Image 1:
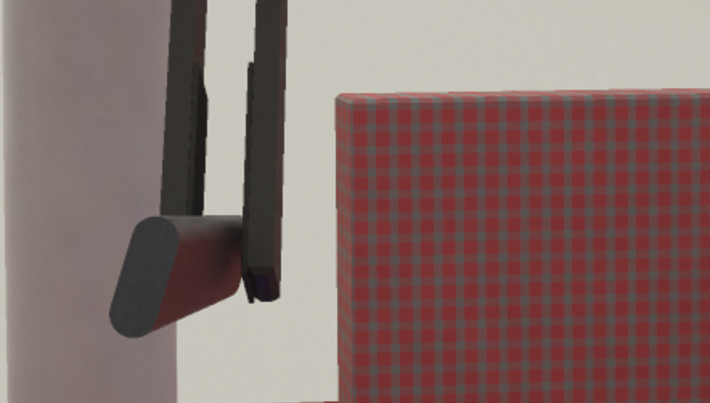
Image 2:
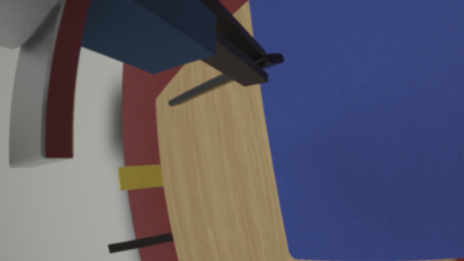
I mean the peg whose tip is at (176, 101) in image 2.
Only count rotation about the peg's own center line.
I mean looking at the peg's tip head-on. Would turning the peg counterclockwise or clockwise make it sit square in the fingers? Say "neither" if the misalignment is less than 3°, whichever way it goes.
counterclockwise
